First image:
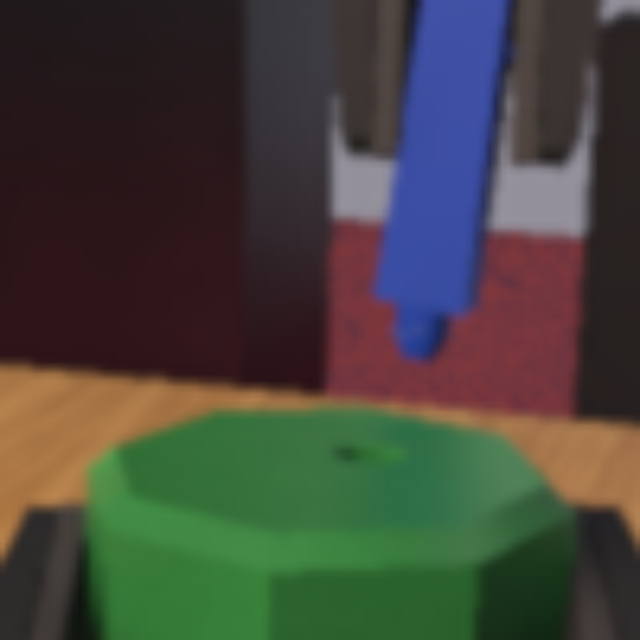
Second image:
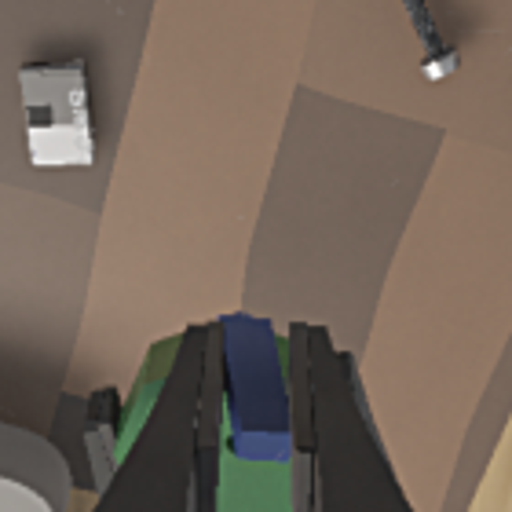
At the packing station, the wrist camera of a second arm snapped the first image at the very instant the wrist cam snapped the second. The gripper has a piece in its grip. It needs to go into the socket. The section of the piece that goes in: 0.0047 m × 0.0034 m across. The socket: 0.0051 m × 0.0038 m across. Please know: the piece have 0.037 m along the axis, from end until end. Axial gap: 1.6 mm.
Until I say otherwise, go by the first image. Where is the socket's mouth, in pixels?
(369, 453)
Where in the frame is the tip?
(418, 357)
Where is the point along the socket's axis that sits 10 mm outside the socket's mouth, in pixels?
(374, 323)
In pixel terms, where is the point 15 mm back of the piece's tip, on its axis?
(444, 181)
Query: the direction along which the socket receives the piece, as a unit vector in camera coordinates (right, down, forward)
[-0.03, 0.94, 0.35]
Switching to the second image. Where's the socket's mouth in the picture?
(241, 443)
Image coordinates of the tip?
(240, 317)
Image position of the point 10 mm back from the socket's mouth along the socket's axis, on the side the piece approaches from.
(240, 478)
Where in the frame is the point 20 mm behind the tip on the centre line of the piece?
(252, 380)
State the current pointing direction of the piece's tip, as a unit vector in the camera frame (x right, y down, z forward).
[-0.10, -0.47, 0.88]
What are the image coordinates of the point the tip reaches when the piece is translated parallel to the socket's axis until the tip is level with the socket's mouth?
(240, 312)
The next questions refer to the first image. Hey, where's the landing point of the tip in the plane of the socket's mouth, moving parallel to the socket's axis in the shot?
(417, 375)
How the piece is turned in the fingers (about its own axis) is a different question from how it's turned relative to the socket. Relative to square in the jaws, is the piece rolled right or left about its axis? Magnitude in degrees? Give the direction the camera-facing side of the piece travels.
Can't tell exactly from this view: probably between 29° left and 6° right. A closer look or another angle would help.
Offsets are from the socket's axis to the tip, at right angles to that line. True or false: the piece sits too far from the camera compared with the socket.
True
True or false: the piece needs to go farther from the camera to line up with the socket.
False
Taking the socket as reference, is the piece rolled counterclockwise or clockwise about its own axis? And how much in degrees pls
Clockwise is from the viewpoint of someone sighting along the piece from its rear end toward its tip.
Can't tell exactly from this view: probably between 18° clockwise and 17° counterclockwise. A closer look or another angle would help.
